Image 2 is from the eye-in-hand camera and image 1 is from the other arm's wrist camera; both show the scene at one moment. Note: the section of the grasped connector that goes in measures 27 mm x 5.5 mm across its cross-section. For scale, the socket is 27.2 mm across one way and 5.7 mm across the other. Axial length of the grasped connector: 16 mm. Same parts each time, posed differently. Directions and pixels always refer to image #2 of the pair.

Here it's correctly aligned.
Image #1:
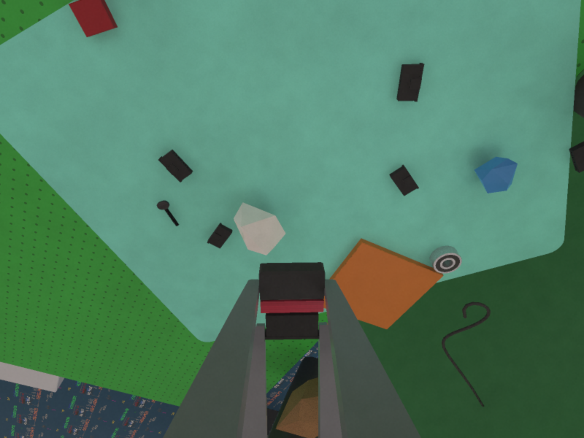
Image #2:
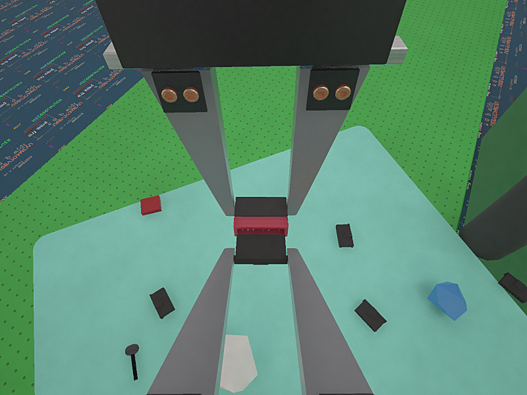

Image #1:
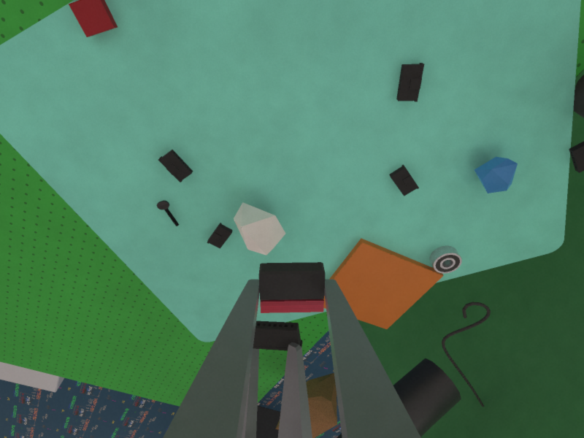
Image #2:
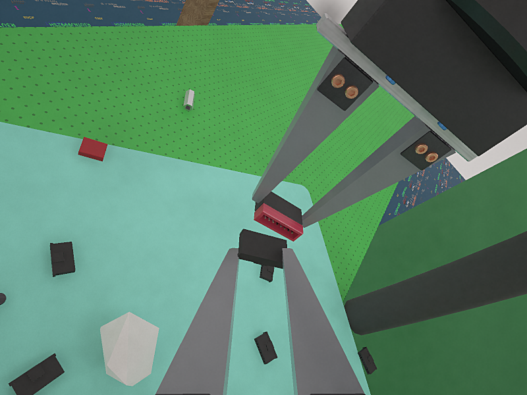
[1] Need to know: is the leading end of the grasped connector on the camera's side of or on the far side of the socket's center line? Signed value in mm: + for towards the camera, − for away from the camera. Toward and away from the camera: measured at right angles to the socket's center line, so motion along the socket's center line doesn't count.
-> +5.3
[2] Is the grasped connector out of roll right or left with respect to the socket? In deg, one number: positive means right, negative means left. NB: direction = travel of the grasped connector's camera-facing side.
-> -11.3
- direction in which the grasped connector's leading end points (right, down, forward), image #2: [0.00, -0.74, 0.67]

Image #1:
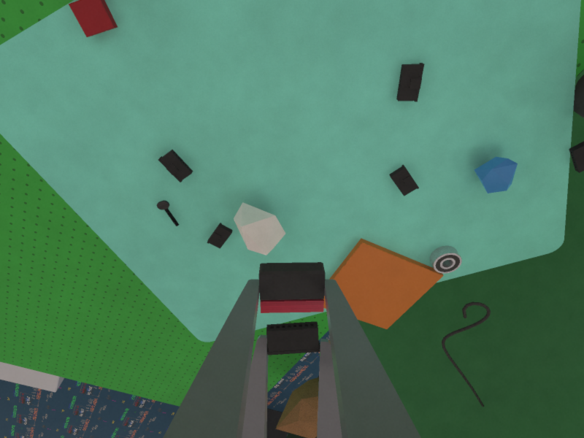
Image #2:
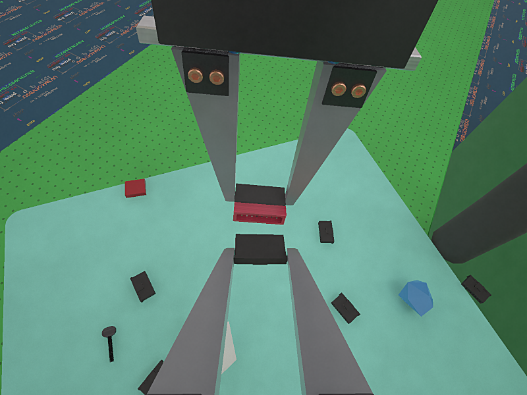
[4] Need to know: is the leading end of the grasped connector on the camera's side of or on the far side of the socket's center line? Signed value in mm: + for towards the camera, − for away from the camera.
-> 0.0
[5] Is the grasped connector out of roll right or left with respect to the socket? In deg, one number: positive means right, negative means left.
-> -0.1
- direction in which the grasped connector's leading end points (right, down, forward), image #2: [-0.06, -0.73, 0.68]

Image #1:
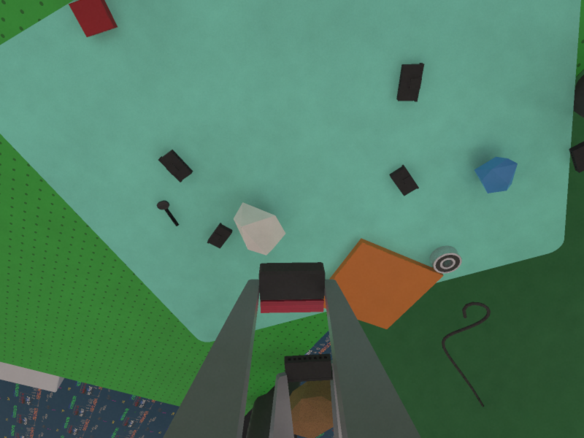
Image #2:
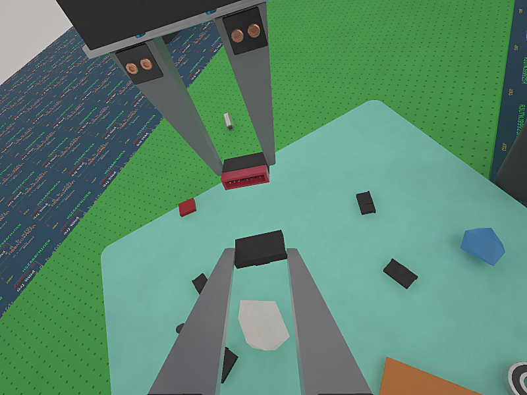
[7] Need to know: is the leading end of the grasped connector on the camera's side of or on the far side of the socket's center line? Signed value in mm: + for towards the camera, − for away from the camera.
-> -3.3
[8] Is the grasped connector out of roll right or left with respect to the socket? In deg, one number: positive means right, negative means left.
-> -0.9
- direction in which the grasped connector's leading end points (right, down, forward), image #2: [-0.06, -0.71, 0.70]
